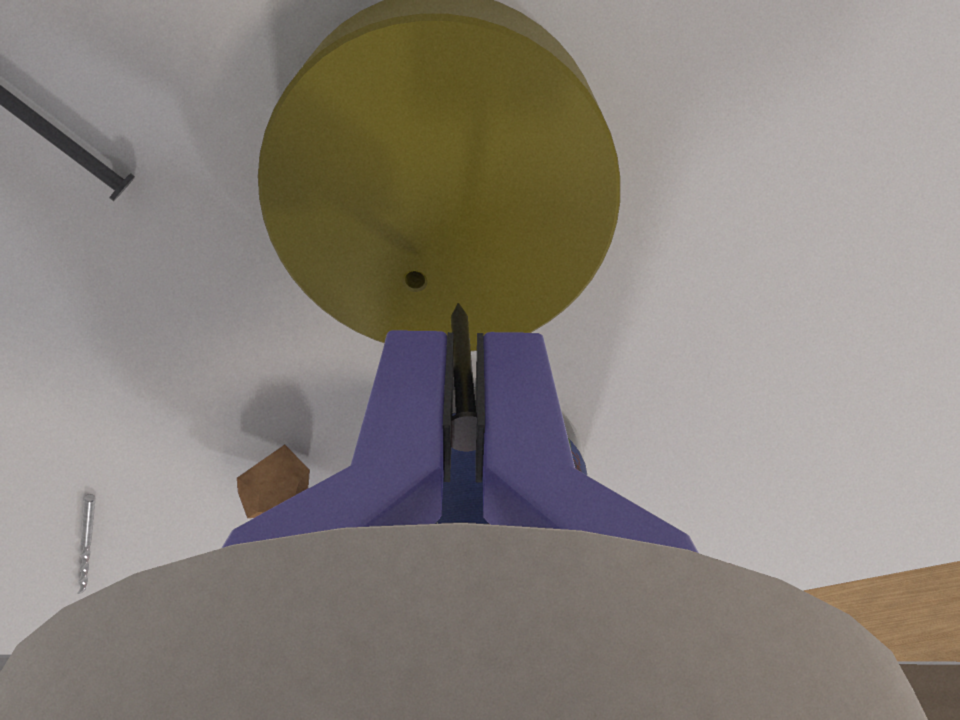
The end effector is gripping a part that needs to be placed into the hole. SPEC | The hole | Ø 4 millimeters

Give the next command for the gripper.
Swing the part's back end 3.0° to the left, pivoting on its tip. Shift the part 8.7 mm to the left and 1.2 mm away from the viewer. Then push it straight in.
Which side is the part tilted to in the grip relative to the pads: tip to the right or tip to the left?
left
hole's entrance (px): [414, 281]
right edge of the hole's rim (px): [425, 282]
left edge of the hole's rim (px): [404, 280]
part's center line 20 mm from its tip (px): [462, 368]
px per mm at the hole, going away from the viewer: 4.3
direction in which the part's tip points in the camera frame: [-0.06, -0.59, 0.81]
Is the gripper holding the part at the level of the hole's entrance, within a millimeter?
no
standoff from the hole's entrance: 8.7 mm
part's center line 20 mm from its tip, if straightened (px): [456, 370]
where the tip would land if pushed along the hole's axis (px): [459, 280]
